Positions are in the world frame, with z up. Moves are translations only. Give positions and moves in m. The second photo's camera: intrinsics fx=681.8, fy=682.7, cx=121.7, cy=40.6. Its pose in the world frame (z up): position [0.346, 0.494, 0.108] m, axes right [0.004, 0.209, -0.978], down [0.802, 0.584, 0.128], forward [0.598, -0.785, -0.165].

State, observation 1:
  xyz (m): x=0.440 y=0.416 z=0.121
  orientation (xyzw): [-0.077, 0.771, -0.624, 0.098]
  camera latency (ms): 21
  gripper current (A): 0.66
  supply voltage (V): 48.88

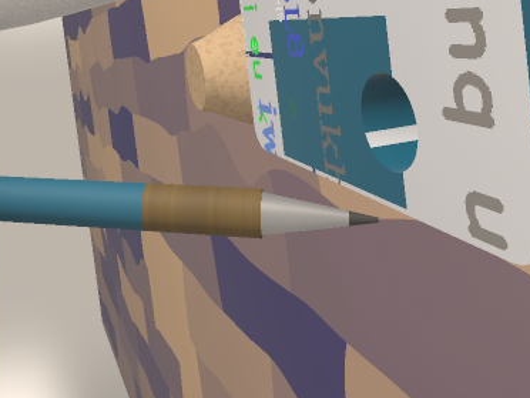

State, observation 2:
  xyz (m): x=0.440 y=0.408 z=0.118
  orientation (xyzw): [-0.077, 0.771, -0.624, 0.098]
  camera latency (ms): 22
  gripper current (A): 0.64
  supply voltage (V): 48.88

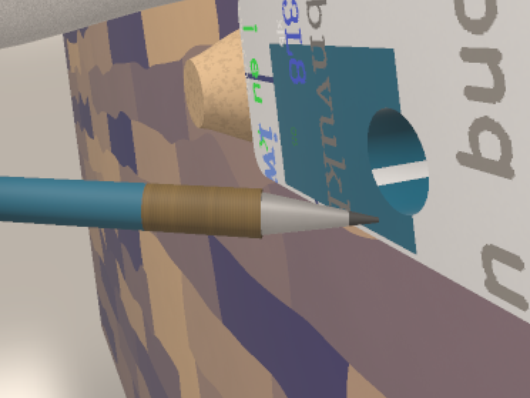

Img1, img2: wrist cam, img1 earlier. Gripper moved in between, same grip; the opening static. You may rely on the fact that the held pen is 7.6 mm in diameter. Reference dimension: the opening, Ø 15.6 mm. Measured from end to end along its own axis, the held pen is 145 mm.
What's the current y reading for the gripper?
0.408

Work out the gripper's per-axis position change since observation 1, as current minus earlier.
x=0.000 y=-0.008 z=-0.003

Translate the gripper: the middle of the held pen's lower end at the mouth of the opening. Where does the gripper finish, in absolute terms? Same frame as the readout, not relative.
x=0.431 y=0.405 z=0.116
